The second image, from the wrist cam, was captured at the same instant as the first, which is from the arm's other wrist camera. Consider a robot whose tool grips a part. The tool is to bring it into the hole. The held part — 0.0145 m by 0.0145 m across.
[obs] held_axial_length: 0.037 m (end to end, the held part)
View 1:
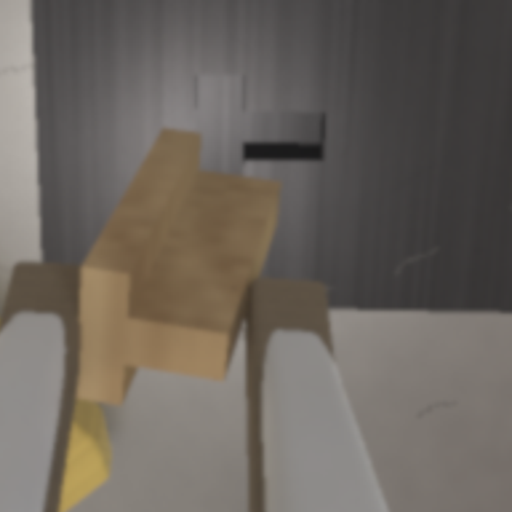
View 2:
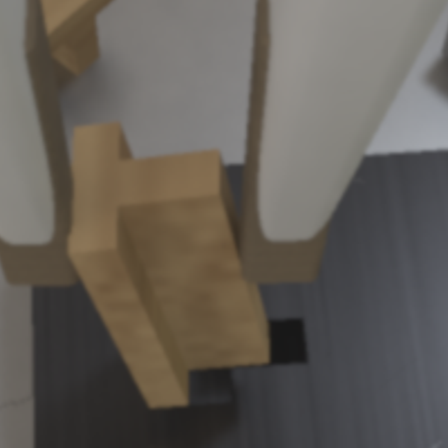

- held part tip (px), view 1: (218, 192)
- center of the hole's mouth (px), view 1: (259, 136)
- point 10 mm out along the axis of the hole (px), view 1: (261, 171)
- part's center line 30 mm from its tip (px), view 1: (166, 312)
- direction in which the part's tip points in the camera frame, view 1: [0.21, -0.37, 0.90]
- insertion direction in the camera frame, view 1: [0.04, -0.42, 0.91]
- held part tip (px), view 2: (208, 348)
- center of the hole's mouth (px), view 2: (244, 344)
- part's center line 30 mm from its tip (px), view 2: (158, 217)
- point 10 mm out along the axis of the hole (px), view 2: (247, 309)
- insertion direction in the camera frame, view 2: [0.06, 0.39, 0.92]
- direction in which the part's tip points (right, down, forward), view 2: [0.24, 0.41, 0.88]
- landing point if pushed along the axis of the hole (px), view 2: (208, 374)
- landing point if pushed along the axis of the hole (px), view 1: (218, 164)
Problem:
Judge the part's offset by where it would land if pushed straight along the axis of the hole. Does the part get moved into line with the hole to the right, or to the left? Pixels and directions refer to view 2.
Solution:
right
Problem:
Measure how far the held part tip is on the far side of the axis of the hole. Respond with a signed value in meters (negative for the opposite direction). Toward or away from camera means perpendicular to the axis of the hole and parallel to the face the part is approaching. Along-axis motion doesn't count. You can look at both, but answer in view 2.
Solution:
-0.004
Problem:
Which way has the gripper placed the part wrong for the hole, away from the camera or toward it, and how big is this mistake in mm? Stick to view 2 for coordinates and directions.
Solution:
Toward the camera, 4 mm.
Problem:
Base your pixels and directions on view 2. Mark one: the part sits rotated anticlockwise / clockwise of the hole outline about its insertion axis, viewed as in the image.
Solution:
clockwise
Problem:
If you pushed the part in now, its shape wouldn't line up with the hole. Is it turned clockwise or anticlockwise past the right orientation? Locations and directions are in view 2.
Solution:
It's turned clockwise past it.
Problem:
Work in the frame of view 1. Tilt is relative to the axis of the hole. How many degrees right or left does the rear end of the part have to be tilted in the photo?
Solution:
9.9° right.
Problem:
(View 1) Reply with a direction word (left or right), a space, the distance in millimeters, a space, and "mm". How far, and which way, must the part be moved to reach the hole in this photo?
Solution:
right 5 mm
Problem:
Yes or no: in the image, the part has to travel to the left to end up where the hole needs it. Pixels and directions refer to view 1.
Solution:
No
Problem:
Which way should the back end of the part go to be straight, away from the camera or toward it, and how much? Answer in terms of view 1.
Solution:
Away from the camera, 2.8 degrees.
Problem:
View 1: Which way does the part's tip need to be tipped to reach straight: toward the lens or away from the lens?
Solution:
Toward the lens, by 2.8°.
